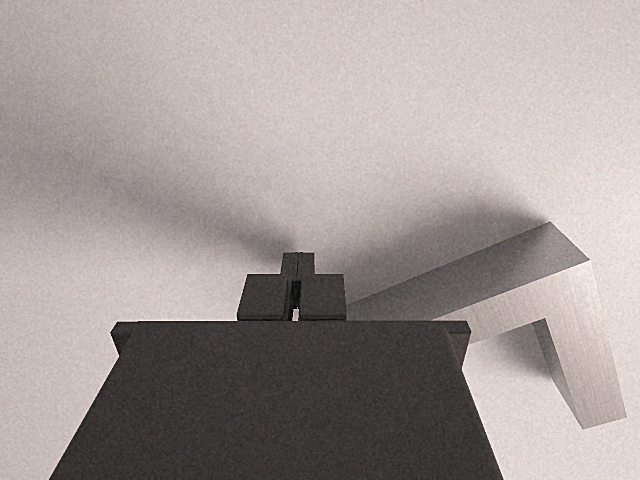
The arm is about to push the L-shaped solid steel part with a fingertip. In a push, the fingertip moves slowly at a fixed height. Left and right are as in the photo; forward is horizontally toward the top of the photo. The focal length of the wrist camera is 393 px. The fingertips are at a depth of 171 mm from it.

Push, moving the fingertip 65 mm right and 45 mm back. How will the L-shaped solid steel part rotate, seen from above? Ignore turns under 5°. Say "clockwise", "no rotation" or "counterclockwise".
counterclockwise

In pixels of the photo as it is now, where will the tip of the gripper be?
(434, 341)

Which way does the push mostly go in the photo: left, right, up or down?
right

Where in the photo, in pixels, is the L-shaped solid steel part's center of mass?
(506, 324)

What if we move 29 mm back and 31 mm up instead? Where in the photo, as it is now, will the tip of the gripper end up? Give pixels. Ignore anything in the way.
(297, 369)
